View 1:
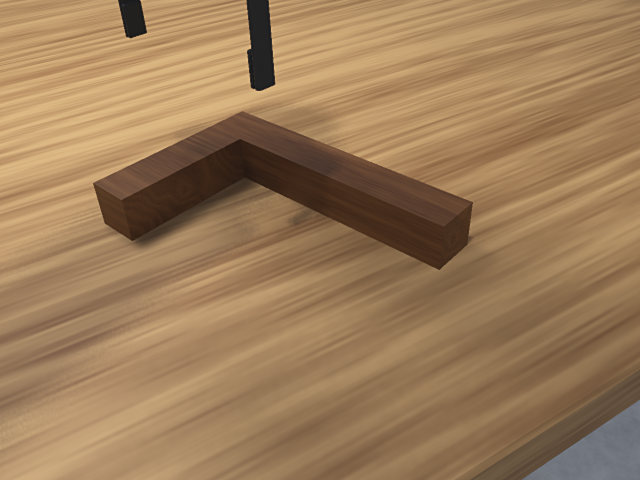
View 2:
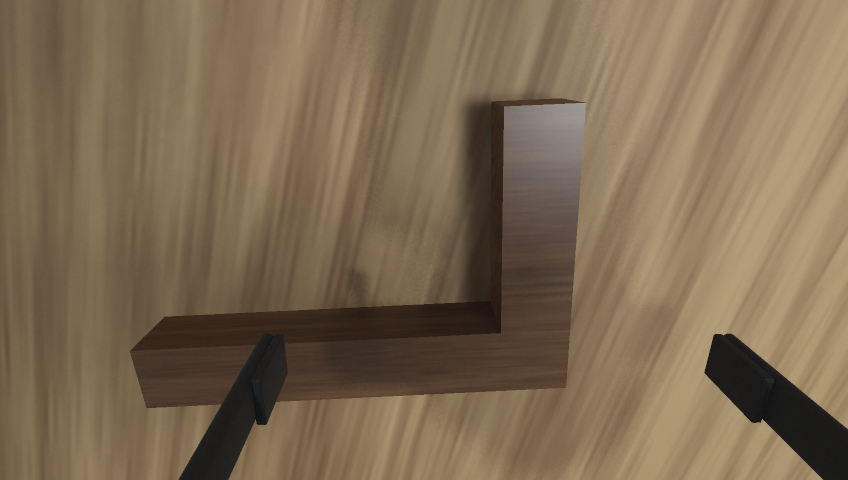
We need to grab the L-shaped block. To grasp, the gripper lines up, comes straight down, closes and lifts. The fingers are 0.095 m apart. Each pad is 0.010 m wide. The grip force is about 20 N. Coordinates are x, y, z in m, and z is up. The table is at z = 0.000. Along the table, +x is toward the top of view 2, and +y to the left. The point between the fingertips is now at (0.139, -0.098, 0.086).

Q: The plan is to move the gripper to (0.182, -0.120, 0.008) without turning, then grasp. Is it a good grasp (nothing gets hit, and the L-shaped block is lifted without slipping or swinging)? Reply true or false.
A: true
